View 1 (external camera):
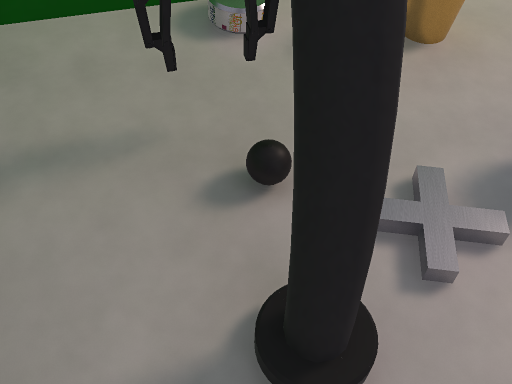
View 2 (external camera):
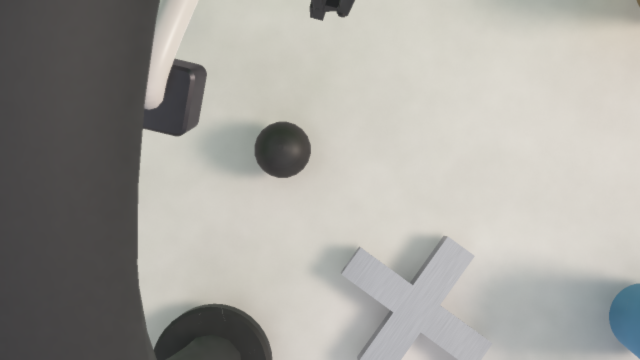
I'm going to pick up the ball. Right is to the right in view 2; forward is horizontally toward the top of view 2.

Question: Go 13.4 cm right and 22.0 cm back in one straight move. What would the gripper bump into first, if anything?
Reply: Nothing
